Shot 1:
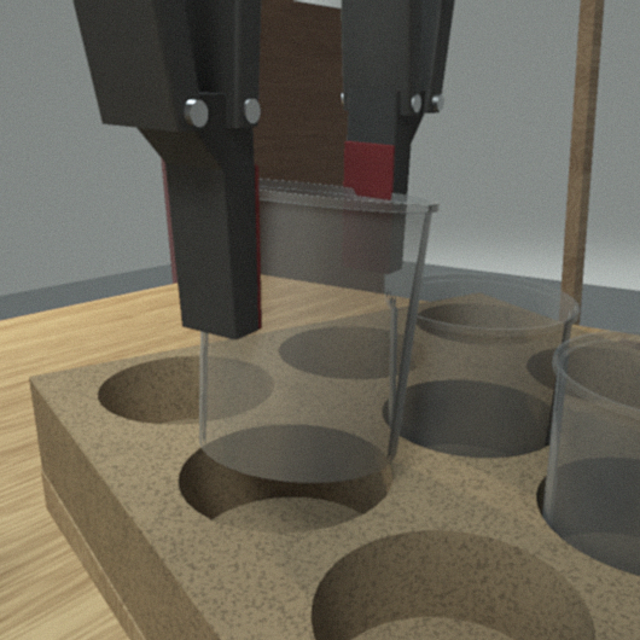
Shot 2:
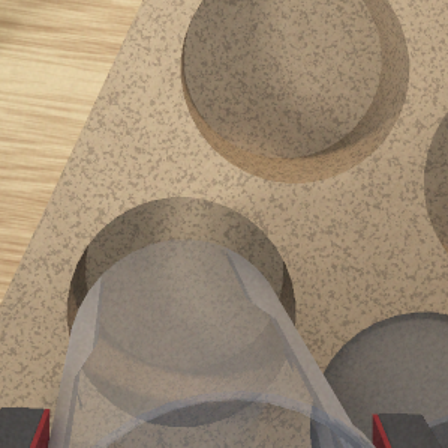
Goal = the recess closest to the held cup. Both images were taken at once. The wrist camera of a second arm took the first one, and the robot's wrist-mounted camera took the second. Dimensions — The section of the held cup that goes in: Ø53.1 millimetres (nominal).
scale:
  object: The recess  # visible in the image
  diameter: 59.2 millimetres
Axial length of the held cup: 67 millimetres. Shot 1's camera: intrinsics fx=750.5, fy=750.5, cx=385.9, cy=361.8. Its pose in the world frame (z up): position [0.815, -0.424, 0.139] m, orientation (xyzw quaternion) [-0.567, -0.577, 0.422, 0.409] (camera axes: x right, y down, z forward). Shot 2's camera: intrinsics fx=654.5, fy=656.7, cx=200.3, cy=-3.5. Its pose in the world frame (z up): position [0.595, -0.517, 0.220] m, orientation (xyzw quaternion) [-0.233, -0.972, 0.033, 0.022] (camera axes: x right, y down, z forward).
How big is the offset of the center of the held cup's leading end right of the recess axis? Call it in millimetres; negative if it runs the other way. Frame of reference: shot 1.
3.3
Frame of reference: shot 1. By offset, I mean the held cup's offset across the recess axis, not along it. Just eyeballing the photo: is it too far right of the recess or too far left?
It's too far right.
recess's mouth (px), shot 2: (181, 312)
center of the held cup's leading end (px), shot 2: (179, 349)
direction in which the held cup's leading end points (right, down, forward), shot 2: [-0.12, 0.00, 0.99]
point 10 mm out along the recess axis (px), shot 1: (287, 439)
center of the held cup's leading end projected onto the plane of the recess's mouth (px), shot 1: (299, 475)
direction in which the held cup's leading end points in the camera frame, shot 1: [-0.11, 0.96, 0.26]
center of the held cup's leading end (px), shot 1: (299, 440)
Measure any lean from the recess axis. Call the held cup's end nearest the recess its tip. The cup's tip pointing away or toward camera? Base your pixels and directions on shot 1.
toward
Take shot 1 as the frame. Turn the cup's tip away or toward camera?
away
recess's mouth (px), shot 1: (287, 471)
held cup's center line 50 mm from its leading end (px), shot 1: (314, 256)
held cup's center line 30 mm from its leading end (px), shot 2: (193, 431)
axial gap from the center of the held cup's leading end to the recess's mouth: 10.7 mm
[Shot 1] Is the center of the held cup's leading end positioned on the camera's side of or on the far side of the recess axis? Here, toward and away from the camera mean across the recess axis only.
camera's side
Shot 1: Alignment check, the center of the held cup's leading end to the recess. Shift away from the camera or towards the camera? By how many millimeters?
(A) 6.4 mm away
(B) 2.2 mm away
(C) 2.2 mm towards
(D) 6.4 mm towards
B
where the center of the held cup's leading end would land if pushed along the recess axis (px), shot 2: (181, 327)
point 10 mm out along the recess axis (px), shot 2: (179, 331)
